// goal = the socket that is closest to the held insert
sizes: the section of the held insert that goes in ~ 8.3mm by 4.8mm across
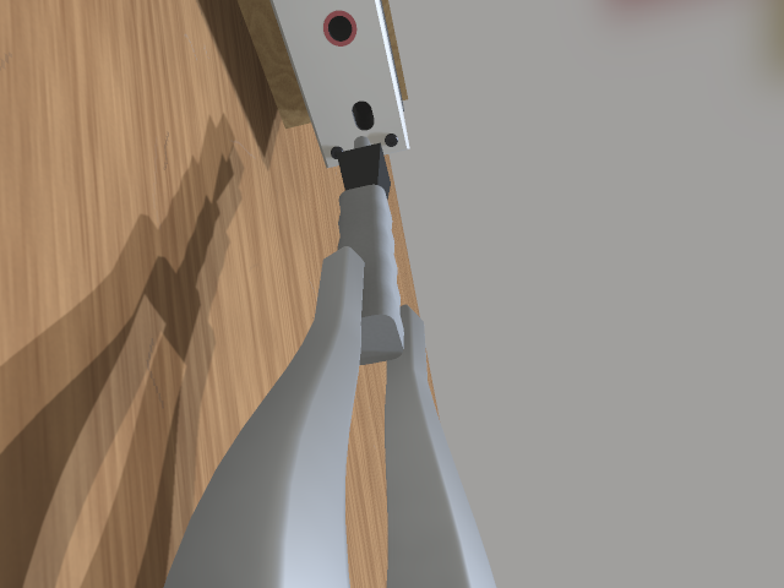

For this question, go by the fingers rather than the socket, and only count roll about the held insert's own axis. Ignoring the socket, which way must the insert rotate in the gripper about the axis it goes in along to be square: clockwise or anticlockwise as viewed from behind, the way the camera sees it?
anticlockwise
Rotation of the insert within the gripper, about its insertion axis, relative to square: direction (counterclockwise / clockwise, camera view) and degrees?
clockwise, 24°
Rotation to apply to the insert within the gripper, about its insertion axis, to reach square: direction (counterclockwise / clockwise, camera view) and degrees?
counterclockwise, 24°
